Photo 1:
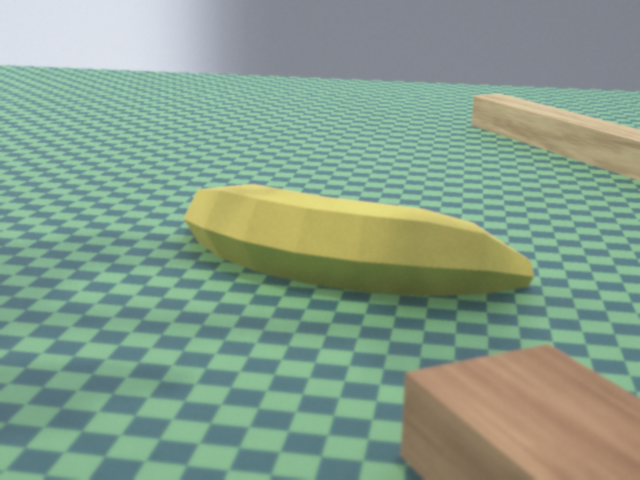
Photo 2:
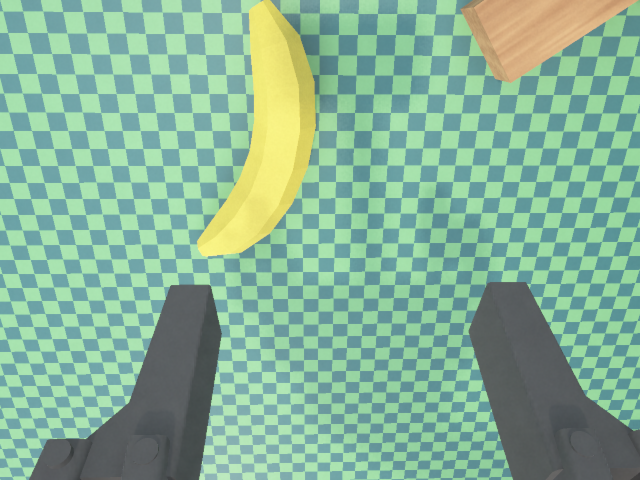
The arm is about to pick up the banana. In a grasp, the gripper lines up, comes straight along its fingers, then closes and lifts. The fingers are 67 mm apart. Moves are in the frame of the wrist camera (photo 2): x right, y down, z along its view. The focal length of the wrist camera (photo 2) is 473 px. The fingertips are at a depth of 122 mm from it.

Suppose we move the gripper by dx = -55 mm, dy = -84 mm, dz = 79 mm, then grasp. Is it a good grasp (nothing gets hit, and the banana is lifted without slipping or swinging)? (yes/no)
no

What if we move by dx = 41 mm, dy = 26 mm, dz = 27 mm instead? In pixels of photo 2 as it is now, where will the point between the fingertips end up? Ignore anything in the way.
(473, 381)

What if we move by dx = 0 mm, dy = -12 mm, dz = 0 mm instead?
(347, 262)

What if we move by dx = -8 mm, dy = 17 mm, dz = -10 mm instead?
(317, 388)

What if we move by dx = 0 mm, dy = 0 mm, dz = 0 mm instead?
(347, 308)

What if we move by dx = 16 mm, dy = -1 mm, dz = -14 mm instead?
(421, 314)
